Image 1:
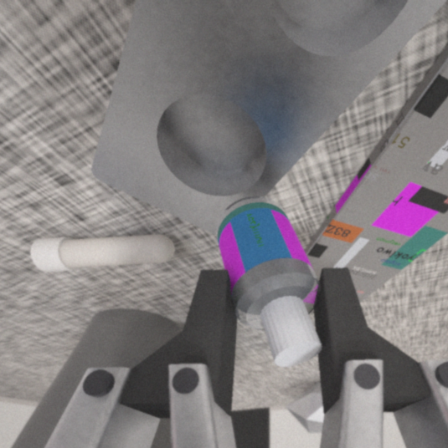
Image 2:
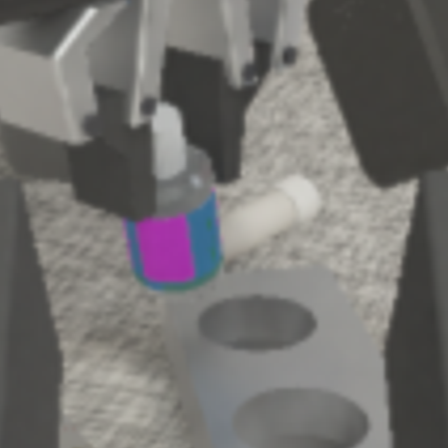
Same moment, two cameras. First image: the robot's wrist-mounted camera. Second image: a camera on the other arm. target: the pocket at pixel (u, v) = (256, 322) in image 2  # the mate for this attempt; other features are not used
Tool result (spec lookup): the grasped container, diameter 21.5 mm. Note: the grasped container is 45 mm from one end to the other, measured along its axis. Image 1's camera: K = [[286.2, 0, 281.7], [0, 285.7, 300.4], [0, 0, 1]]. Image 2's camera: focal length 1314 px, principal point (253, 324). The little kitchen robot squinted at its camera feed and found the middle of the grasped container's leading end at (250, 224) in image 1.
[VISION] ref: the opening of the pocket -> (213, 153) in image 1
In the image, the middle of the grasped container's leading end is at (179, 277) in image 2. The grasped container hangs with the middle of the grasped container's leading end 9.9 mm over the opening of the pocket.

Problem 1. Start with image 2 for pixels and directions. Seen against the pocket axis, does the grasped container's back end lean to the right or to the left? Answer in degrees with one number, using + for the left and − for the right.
5

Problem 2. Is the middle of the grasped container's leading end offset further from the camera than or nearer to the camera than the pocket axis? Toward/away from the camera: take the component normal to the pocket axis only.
Further

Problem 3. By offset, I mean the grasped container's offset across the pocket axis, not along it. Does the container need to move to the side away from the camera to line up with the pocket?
No

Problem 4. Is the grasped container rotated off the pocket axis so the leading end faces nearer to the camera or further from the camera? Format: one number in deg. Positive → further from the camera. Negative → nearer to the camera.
16

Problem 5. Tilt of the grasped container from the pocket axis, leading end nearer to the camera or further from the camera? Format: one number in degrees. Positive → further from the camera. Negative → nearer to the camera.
16
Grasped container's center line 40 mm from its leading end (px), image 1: (291, 335)
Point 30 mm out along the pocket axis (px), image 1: (200, 238)
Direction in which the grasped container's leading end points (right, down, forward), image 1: [-0.29, -0.78, 0.56]
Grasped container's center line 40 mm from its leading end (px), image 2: (157, 137)
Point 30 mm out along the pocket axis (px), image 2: (257, 203)
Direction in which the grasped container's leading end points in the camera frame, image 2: [0.08, 0.72, 0.69]
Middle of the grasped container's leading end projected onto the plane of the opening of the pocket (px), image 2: (180, 314)
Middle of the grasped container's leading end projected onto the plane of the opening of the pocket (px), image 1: (251, 201)
